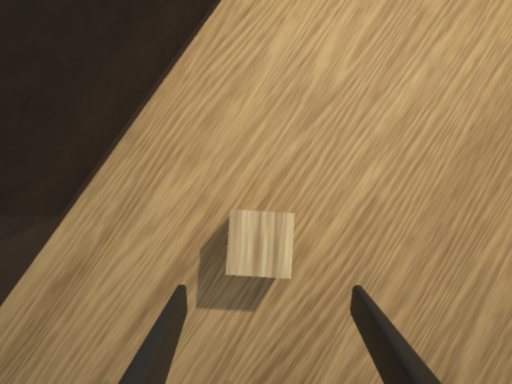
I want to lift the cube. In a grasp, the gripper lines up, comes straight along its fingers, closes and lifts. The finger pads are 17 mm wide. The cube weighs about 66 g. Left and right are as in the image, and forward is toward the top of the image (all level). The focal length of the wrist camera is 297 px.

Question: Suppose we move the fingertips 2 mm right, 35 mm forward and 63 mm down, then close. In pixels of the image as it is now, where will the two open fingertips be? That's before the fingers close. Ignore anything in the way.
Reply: (208, 223) and (322, 224)

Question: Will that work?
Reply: No

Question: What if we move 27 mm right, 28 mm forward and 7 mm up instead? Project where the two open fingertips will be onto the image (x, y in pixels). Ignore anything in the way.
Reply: (242, 241) and (410, 242)

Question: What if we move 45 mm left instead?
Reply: (93, 299) and (259, 299)
